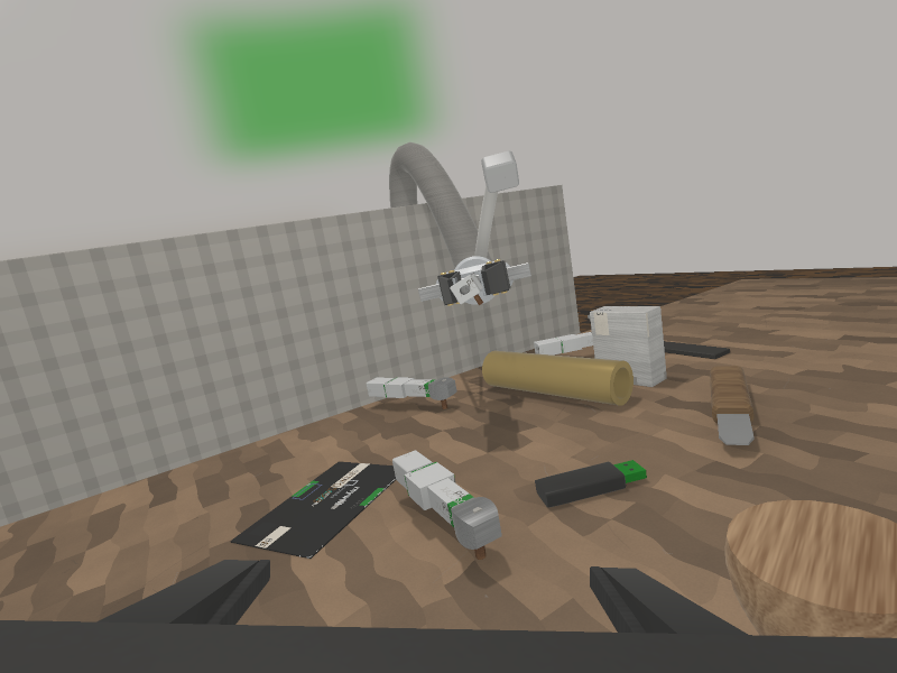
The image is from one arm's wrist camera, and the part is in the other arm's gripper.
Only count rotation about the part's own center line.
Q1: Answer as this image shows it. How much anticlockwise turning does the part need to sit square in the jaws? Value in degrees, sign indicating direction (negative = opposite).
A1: -20
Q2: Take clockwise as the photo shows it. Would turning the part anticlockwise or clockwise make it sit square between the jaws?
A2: Clockwise
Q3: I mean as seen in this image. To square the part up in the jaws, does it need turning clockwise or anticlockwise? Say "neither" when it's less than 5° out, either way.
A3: Clockwise
